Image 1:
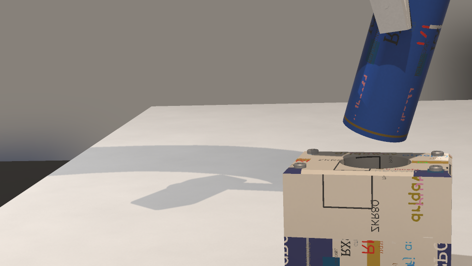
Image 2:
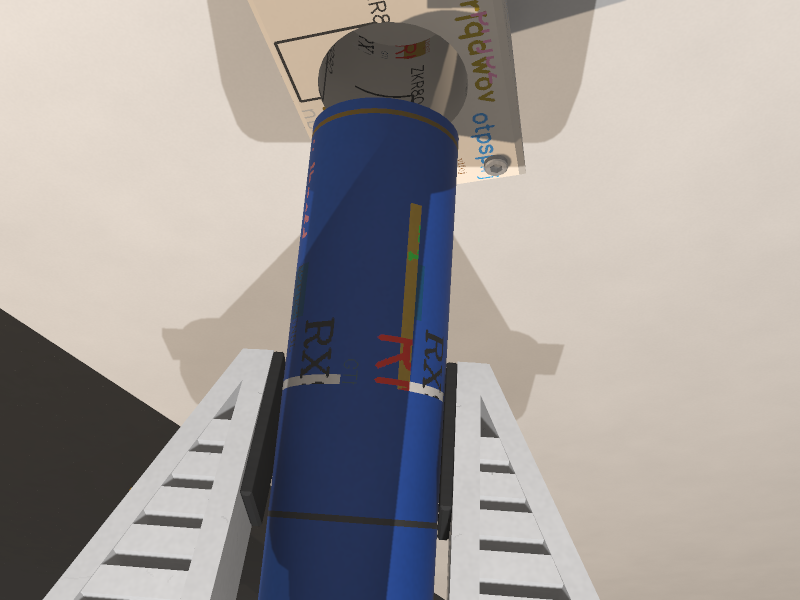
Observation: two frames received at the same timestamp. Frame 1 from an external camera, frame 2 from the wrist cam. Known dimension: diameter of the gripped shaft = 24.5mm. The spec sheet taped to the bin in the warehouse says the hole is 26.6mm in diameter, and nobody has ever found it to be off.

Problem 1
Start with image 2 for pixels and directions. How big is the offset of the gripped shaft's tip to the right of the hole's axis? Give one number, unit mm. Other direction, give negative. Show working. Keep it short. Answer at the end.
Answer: Tip at [385, 137], hole at [393, 87]
Gap along the axis ≈ 12.6 mm
Pushed straight in, it lands at [387, 87]
Its miss has a component of 5.2 px to the left
Scale that way ≈ 5.65 px/mm
Offset = 5.2 / 5.65 = 0.9 mm
Answer: -0.9

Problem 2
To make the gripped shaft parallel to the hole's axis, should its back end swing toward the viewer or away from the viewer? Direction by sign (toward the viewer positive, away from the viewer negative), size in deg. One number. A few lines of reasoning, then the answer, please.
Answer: If it were straight, the gripped shaft would be seen about 43° from end-on
It's seen about 61° from end-on
Its back end leans 61 - 43 = 18° away from the viewer, so its tip points toward the viewer
Answer: +18

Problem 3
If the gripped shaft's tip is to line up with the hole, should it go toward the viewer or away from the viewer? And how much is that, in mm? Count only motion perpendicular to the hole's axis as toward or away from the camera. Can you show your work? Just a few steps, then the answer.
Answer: Image 2: tip at [385, 137], hole at [393, 87]
Image 1: tip at [374, 128], hole at [375, 161]
Let g be the gap along the axis, d the offset away from image 2's camera, and s the offset to the right in image 2
s ≈ -0.9 mm
In image 2 it looks 8.0 mm out along the axis: 0.63 g + 0.77 d = 8.0
In image 1 it looks 12.2 mm out along the axis: 0.98 g - 0.07 d + 0.18 s = 12.2
Solving: g = 12.6 mm, d = 0.1 mm
Answer: toward, 0.1 mm

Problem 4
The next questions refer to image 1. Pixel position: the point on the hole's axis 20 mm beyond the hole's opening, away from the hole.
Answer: [375, 108]

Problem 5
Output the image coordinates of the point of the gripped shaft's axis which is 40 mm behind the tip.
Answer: [405, 26]

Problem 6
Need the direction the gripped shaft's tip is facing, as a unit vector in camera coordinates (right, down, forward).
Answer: [-0.22, 0.91, 0.34]

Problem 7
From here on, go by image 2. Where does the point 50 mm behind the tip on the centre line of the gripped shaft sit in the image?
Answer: [360, 437]

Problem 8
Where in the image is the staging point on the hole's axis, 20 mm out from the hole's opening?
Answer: [390, 169]

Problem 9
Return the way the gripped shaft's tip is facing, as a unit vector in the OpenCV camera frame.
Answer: [0.07, -0.96, 0.28]

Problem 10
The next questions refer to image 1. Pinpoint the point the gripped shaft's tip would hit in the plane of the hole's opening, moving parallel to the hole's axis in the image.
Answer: [374, 162]
